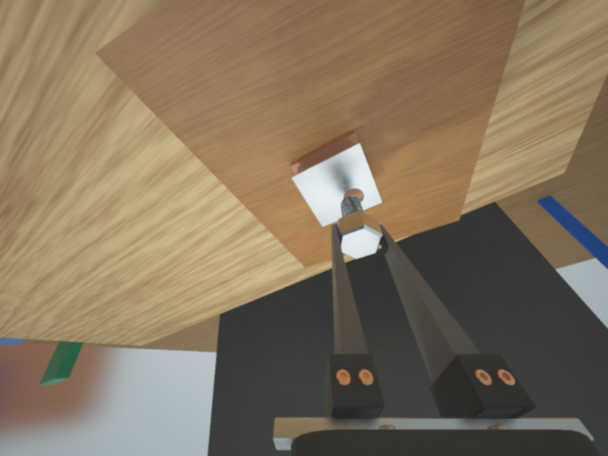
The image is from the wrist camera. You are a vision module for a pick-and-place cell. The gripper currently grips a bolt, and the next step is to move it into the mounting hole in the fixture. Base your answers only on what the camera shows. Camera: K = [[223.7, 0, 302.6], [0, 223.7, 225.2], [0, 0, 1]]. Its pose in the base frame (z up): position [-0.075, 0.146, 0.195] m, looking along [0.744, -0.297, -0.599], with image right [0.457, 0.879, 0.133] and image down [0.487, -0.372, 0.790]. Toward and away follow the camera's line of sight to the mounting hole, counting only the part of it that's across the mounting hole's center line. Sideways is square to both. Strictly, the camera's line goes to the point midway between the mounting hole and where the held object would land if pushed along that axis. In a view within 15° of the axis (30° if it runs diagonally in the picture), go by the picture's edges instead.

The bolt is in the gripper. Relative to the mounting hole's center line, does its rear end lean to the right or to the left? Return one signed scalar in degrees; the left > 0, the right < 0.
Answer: 2.3
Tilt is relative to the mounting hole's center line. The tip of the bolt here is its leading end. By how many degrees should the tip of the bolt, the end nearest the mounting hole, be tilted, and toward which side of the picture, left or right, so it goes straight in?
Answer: 2.3° to the left
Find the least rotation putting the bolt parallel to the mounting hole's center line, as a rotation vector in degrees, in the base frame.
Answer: [-2, 1, -1]
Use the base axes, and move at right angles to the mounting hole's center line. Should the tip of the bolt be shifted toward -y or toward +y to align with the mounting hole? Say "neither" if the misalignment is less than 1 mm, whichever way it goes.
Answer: +y
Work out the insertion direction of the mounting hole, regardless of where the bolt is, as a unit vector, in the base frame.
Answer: [0.27, 0.00, -0.96]
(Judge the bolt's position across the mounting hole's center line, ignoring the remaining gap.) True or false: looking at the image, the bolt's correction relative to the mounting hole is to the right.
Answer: True
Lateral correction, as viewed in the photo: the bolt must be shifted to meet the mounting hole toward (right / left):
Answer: Right
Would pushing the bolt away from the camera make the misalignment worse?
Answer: No
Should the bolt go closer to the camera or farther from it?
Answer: Farther
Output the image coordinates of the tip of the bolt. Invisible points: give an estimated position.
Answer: (350, 204)
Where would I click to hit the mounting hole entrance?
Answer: (353, 197)
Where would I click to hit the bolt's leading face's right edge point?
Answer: (359, 201)
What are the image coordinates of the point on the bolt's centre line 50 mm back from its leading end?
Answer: (358, 240)
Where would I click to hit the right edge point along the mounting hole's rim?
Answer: (364, 193)
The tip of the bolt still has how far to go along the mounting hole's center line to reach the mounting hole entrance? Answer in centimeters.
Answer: 1.78 cm
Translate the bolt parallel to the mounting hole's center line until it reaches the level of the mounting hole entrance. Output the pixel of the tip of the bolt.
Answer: (347, 194)
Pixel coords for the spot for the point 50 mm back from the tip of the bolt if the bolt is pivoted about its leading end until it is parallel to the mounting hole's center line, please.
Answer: (361, 240)
